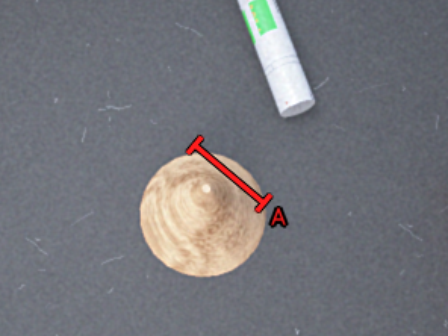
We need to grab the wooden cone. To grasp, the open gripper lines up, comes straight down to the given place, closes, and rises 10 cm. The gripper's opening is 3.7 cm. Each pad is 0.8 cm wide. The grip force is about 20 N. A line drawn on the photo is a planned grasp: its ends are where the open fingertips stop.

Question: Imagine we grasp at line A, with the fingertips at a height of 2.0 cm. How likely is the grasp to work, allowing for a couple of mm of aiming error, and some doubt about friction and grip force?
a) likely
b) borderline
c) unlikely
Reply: c
